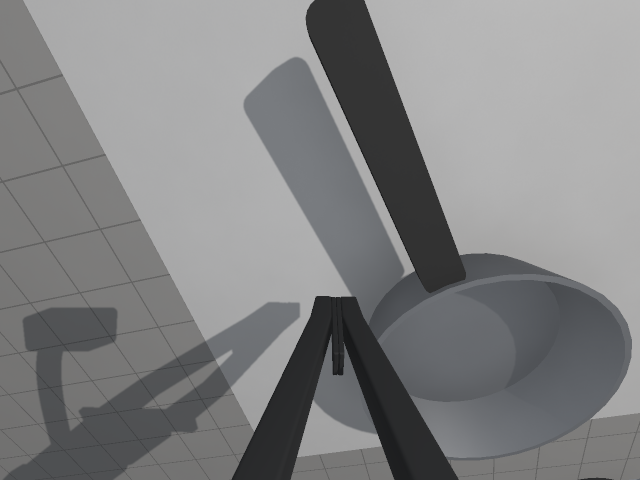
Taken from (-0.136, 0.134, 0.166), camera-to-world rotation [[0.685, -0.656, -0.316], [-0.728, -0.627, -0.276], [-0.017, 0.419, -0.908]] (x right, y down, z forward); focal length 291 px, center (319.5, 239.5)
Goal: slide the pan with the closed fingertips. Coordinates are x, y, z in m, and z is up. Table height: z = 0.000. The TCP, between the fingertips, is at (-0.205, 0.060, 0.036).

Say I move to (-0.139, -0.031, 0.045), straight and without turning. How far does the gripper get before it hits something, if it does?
About 0.021 m

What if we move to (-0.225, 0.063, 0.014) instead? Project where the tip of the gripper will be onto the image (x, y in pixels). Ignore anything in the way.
(309, 299)
